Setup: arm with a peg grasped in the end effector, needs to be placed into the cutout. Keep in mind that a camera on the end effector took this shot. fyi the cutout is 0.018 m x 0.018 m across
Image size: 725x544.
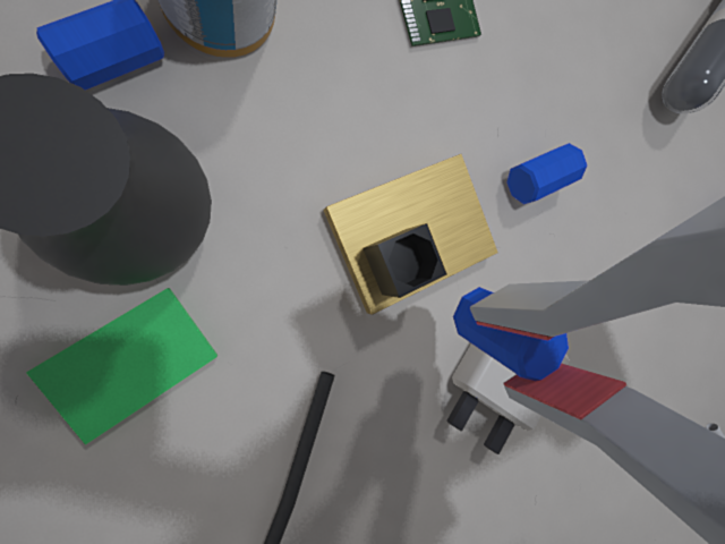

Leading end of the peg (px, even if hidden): [473, 312]
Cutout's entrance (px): [413, 260]
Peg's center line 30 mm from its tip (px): [543, 351]
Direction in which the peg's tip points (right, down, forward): [-0.38, -0.26, 0.89]
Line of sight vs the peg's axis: 44°
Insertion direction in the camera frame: [-0.28, 0.00, 0.96]
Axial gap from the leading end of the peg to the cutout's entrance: 11 mm
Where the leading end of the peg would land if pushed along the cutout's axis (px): [456, 309]
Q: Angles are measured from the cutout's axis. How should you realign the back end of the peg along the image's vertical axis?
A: Tilt it up
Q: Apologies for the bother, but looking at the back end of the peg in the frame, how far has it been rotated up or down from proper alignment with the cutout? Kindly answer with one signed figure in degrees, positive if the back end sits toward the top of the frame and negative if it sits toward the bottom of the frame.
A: -15°
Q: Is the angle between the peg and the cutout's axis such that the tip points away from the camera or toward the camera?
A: Toward
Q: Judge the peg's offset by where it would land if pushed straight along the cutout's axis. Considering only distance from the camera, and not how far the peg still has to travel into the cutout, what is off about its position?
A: It is too far from the camera
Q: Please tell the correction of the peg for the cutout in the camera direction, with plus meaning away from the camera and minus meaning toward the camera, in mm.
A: -19 mm
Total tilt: 17°
